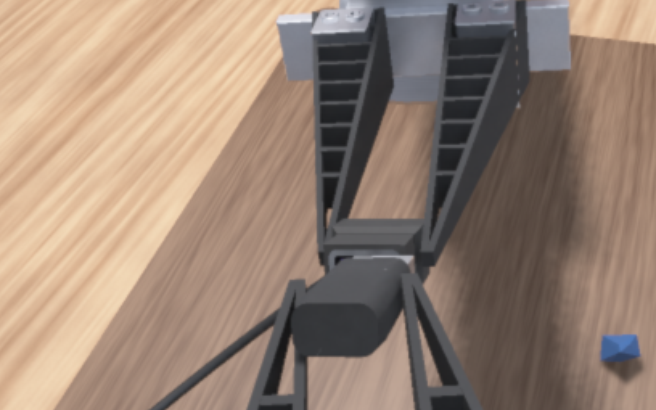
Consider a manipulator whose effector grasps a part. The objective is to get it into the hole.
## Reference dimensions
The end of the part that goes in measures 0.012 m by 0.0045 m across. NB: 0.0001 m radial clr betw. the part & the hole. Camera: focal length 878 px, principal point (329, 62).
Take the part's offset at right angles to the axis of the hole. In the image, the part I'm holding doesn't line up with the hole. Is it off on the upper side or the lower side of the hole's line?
upper
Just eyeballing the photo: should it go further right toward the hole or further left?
It should go further left.
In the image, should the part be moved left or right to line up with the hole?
Left
